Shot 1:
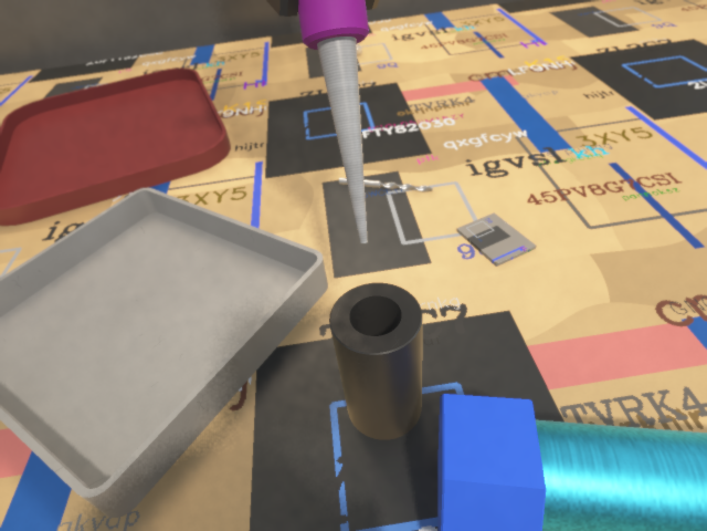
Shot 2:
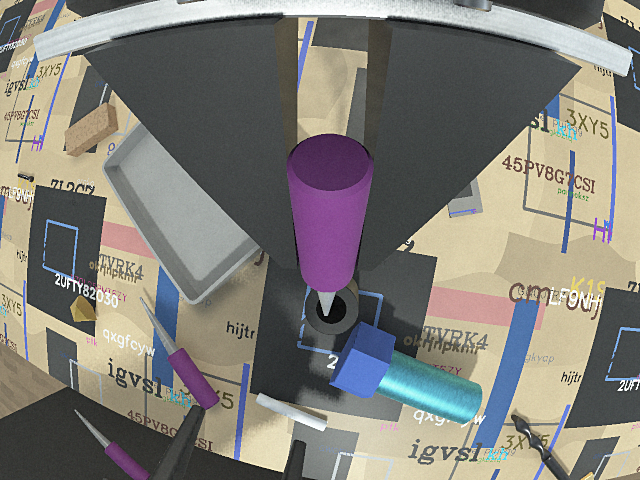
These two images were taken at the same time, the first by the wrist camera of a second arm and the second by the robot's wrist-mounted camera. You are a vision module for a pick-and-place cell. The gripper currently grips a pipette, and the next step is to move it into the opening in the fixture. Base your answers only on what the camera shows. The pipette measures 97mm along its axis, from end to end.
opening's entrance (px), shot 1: (375, 315)
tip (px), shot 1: (364, 242)
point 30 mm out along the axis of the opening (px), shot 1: (367, 238)
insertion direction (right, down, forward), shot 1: [0.10, 0.72, 0.69]
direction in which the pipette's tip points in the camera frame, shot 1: [0.14, 0.96, 0.24]
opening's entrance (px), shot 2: (331, 309)
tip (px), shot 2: (325, 314)
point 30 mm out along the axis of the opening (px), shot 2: (325, 324)
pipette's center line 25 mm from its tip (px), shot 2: (326, 295)
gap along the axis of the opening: 25.9 mm
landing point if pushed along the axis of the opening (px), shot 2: (330, 302)
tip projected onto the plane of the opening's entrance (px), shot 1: (371, 307)

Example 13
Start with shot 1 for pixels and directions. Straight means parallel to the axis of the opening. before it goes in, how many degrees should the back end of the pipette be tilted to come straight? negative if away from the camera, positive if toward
+30°

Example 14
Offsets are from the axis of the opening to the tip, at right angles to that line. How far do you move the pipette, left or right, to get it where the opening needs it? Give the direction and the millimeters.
1.1 mm right

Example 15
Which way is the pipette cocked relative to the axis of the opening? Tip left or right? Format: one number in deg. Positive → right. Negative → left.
2

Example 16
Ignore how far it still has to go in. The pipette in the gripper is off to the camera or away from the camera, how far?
Away from the camera, 3.2 mm.

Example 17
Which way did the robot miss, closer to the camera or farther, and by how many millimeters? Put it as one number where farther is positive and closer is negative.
+3.2 mm

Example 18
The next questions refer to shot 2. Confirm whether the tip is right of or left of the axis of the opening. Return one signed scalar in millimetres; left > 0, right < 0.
0.2
